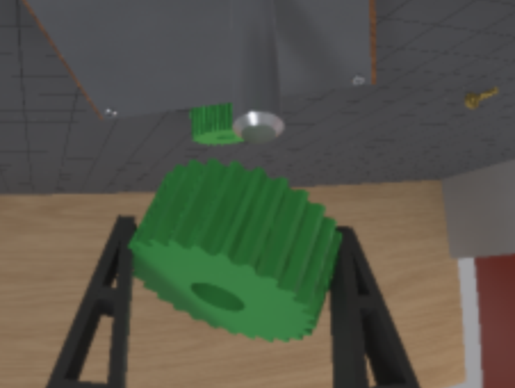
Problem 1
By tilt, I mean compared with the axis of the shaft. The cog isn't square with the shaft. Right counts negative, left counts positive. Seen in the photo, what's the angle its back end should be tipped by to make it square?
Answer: -20.5°

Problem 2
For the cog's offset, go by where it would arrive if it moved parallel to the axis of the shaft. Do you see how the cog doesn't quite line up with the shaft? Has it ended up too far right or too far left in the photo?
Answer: It's ended up too far left.

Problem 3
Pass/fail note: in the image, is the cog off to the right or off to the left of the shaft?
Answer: Off to the left

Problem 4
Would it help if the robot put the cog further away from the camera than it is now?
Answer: No

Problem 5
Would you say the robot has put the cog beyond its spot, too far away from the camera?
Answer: Yes

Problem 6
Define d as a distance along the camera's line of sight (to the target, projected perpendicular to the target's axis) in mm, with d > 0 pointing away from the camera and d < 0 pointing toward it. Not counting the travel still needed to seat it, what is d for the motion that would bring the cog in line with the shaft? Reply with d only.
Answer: -8.8

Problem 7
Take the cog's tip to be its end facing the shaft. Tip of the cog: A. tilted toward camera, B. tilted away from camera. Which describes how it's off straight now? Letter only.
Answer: B

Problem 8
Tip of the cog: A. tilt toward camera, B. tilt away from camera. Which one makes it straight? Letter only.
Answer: A
